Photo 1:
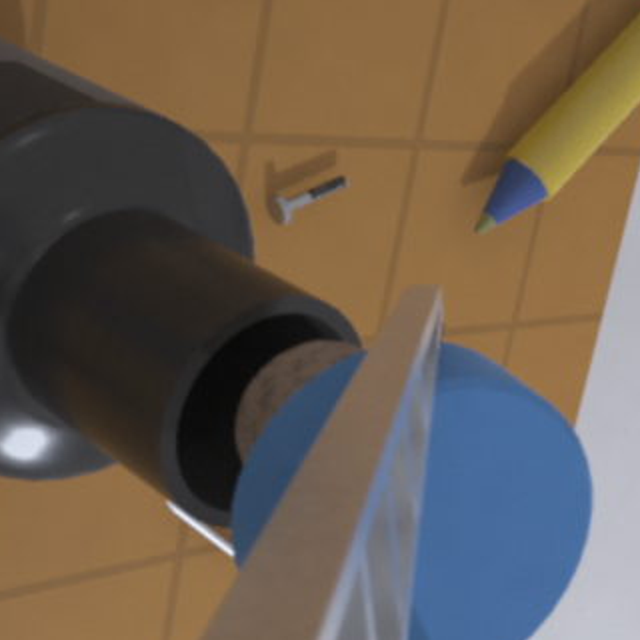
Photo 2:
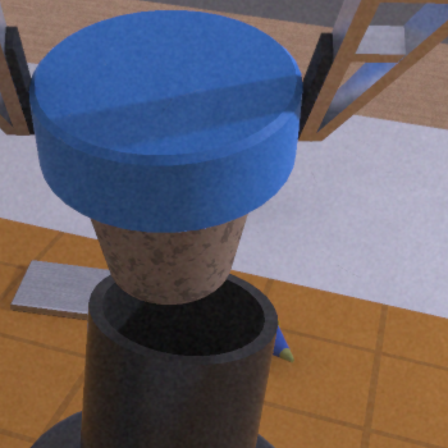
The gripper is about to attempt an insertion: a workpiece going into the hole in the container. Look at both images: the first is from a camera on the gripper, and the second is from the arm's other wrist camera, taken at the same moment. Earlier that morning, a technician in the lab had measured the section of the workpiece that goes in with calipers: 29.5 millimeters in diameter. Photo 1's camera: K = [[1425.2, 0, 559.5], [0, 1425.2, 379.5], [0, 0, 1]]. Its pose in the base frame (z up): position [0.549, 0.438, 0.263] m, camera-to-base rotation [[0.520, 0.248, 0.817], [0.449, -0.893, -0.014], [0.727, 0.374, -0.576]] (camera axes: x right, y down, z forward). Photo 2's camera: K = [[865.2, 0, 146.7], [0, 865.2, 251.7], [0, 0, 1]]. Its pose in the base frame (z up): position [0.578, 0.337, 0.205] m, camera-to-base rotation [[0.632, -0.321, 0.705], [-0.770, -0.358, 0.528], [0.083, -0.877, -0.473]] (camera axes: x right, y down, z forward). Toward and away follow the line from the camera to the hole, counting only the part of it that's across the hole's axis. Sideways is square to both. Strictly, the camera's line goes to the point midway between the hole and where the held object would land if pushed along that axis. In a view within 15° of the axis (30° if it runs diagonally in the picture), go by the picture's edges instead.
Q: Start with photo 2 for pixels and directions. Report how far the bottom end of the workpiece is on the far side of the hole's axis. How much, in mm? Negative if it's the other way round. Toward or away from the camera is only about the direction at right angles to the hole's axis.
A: 0.5
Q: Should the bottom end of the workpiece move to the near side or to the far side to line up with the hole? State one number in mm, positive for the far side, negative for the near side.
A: -0.5
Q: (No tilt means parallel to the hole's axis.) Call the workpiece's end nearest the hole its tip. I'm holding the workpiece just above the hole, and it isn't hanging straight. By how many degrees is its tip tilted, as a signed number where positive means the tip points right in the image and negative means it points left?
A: 5°
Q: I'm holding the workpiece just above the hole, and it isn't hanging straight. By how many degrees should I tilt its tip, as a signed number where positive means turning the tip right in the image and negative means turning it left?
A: -5°
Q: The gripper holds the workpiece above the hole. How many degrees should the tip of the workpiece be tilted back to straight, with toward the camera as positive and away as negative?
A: +16°
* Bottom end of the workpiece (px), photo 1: (316, 419)
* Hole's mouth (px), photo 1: (269, 414)
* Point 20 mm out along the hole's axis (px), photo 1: (361, 473)
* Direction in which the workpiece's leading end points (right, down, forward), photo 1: [-0.51, -0.36, 0.78]
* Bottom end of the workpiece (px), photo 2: (170, 258)
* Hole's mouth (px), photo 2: (183, 308)
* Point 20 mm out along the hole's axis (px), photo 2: (195, 212)
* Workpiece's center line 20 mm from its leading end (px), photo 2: (167, 172)
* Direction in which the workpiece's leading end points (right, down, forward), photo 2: [0.04, 0.72, 0.70]
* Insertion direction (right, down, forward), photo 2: [-0.08, 0.88, 0.47]
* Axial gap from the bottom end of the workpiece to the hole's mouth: 9.9 mm
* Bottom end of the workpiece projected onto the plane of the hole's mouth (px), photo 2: (165, 304)
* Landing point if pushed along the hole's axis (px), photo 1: (271, 391)
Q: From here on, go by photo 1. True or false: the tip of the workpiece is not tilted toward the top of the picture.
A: False
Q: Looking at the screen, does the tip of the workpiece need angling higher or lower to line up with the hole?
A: Lower
